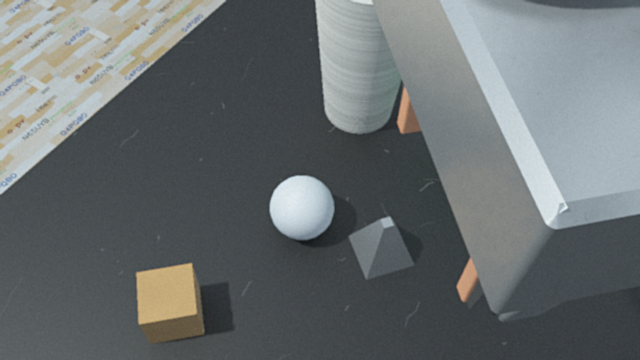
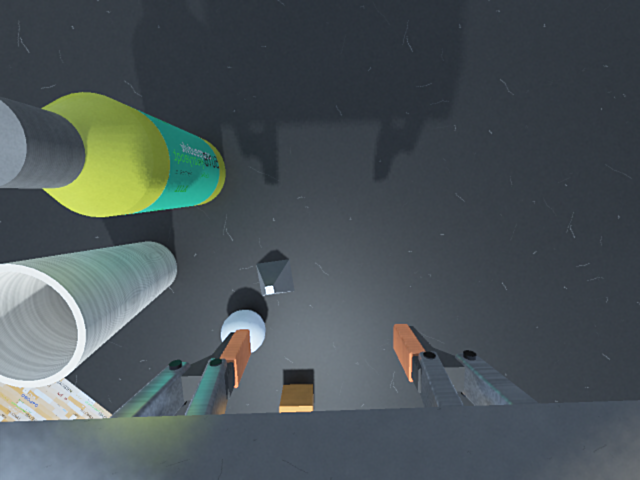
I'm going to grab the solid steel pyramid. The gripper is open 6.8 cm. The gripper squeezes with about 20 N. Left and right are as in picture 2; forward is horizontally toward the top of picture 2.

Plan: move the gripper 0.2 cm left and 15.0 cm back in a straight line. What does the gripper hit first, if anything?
Nothing
